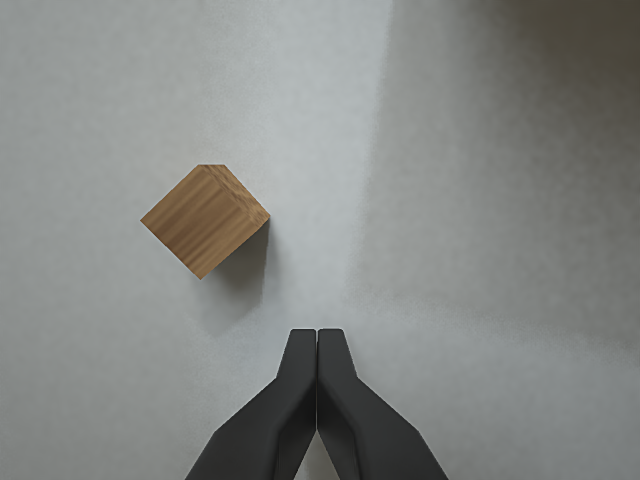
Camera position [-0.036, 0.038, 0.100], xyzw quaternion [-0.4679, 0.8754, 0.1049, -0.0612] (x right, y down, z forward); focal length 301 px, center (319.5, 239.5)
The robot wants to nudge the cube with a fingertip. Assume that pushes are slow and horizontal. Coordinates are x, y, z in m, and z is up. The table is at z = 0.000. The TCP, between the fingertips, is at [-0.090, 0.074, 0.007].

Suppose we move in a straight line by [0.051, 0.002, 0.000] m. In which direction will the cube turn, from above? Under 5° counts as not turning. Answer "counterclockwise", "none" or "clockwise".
clockwise

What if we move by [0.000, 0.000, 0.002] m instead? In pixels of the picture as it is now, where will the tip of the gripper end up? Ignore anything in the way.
[316, 356]

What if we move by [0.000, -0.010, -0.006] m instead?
[340, 330]
